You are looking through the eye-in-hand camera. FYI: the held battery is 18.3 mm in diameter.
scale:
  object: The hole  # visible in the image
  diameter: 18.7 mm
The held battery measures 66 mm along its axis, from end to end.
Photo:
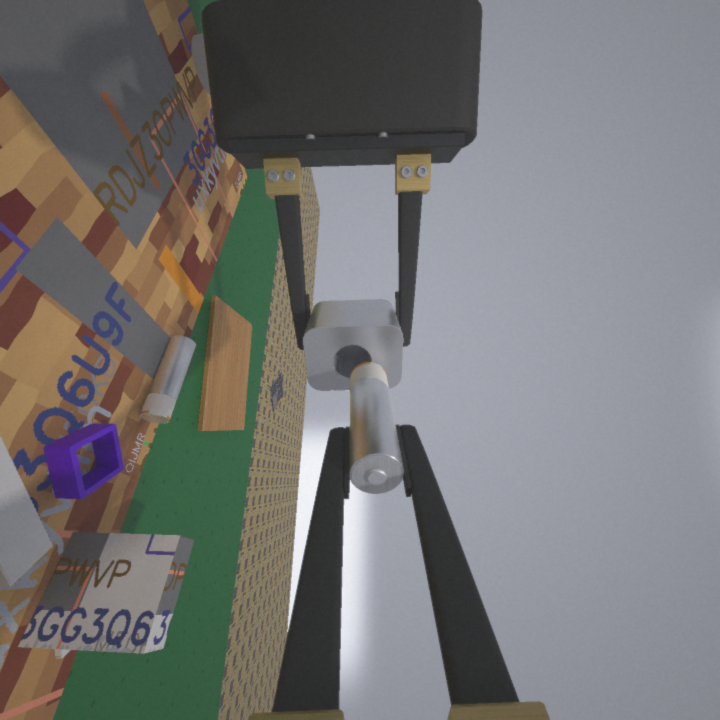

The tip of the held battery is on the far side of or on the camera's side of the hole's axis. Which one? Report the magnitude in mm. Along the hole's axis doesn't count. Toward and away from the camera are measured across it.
Far side, 8.7 mm

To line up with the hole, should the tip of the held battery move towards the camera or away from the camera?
Towards

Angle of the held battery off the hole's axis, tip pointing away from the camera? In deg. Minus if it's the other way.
+1

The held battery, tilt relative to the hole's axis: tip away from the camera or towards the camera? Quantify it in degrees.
Away, 1°

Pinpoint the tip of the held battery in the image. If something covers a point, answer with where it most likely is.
(368, 377)

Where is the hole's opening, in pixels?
(352, 362)

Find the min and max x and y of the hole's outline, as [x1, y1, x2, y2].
[333, 345, 370, 378]

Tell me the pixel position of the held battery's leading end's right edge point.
(386, 376)

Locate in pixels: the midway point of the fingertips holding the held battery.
(372, 429)

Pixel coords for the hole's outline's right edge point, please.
(371, 361)

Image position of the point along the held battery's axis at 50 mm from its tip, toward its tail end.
(374, 444)

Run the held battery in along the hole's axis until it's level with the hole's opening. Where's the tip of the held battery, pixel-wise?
(368, 377)

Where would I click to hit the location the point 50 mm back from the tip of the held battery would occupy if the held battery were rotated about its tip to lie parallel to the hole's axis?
(374, 445)

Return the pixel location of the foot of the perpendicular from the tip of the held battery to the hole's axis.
(352, 363)
